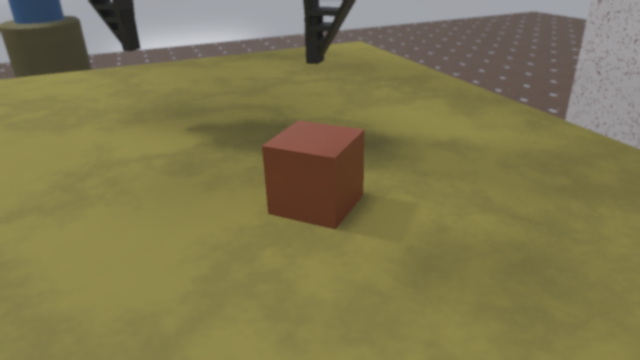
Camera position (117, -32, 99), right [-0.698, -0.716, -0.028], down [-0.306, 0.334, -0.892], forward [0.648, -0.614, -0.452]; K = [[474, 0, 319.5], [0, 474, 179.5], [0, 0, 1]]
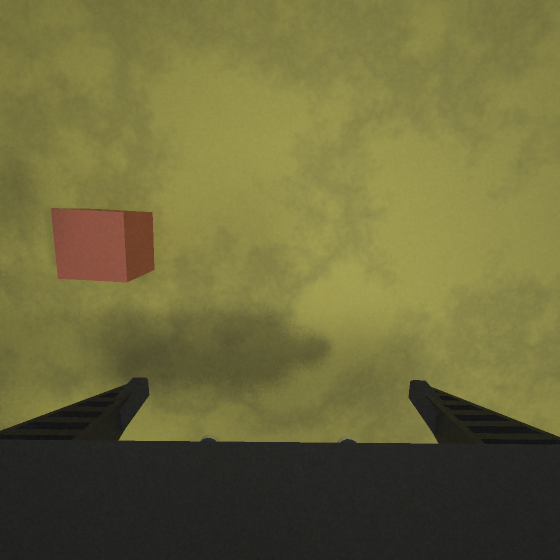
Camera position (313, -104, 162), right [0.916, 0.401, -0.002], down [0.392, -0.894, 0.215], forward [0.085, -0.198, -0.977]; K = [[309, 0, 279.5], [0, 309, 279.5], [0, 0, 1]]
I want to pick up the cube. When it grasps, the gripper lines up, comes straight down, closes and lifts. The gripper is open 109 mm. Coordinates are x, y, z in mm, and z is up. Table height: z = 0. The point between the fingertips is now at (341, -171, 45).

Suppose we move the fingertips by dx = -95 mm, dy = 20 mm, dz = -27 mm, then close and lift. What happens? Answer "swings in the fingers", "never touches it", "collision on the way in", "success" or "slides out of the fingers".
success
